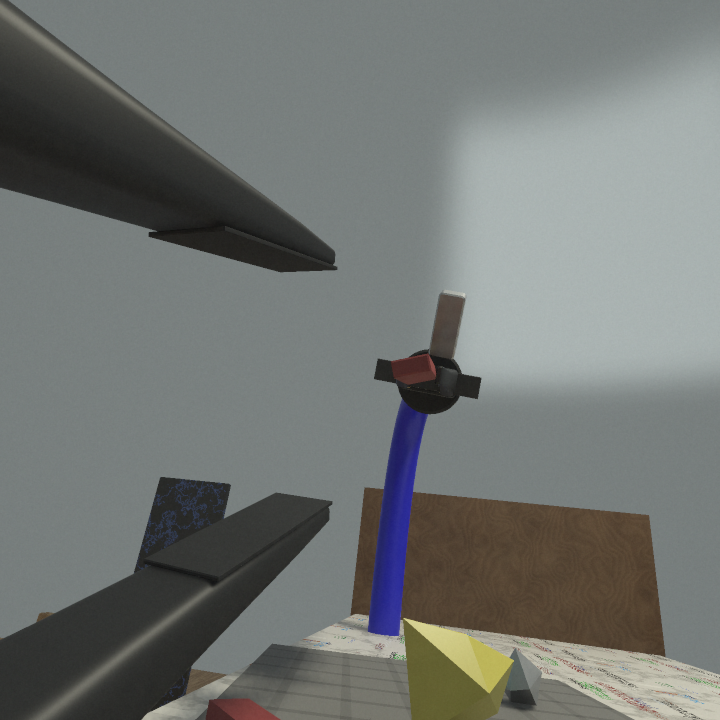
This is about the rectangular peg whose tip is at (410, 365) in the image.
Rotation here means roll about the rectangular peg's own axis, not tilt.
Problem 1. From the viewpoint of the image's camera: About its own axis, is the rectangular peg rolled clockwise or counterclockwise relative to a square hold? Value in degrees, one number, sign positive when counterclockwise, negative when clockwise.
22
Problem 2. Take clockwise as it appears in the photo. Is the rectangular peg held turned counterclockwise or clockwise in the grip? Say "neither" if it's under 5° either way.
Counterclockwise
